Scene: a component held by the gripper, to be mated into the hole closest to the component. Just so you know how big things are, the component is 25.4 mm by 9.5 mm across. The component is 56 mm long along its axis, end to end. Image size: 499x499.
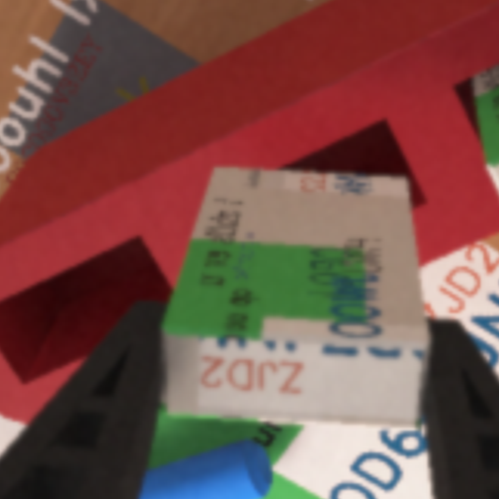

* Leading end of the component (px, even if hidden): (308, 205)
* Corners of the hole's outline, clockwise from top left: (199, 206), (385, 117), (428, 202), (245, 285)

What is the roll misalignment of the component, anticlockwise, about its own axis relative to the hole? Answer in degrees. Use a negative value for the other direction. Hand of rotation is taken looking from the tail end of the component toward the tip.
-30

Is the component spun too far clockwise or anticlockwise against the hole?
clockwise
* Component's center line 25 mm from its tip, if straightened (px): (296, 285)

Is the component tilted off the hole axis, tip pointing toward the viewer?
No

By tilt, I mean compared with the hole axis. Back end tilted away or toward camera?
toward

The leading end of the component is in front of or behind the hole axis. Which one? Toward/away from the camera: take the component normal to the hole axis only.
In front
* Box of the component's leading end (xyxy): [218, 170, 401, 240]
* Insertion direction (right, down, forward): [0.07, -0.48, 0.87]
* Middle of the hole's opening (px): (313, 204)

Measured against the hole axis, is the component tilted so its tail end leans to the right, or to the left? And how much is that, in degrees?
1° right

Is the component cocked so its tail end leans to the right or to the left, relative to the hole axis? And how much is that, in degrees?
1° right
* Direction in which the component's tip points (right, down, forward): [0.03, -0.41, 0.91]
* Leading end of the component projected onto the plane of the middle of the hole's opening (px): (313, 174)
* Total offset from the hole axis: 4.6 mm
